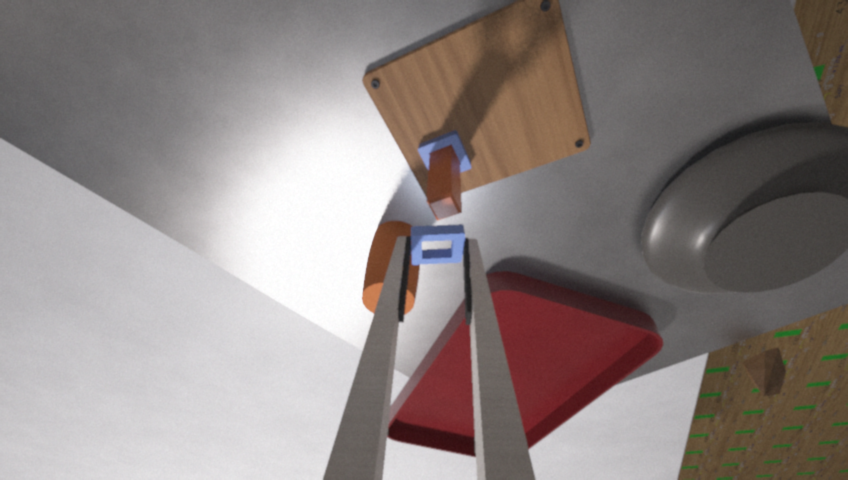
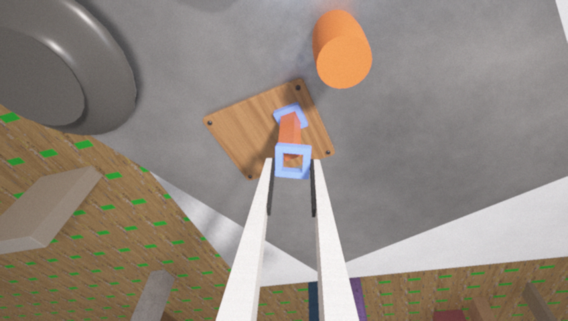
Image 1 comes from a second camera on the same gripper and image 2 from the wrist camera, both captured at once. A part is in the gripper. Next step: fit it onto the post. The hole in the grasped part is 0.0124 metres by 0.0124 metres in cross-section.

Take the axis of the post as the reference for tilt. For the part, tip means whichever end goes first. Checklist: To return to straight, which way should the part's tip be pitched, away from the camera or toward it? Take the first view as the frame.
The tip should be pitched 13° away from the camera.
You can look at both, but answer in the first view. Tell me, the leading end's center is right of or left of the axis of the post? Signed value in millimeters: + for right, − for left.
-2.9
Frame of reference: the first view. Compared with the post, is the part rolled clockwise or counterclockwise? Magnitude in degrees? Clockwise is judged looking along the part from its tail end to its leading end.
clockwise, 25 degrees
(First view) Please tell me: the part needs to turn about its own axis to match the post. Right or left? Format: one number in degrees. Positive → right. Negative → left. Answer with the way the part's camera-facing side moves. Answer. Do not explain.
-25
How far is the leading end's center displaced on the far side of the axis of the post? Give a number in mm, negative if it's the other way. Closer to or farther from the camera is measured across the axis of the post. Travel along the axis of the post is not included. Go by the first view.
6.7
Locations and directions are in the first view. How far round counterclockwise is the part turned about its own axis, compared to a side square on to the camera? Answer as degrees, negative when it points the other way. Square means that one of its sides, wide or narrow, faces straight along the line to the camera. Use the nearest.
-5
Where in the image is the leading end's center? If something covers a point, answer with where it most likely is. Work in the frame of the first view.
(436, 240)
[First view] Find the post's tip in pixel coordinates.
(444, 208)
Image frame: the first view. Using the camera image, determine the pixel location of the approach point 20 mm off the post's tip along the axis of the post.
(444, 240)
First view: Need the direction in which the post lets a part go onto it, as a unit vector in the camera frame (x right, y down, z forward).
[0.04, -0.64, 0.76]
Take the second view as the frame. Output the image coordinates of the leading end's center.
(293, 159)
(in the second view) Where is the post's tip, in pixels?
(289, 154)
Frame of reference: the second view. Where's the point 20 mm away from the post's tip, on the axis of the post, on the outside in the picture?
(288, 175)
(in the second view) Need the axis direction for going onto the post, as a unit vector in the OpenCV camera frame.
[0.04, -0.64, 0.76]
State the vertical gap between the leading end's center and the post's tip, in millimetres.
12.6 mm
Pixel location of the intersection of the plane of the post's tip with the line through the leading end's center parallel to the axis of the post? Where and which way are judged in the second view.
(293, 146)
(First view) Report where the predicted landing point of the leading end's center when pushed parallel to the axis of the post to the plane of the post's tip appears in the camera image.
(437, 220)
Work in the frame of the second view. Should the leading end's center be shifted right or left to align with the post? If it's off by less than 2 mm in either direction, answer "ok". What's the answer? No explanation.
left
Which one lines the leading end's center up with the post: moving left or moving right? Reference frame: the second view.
left
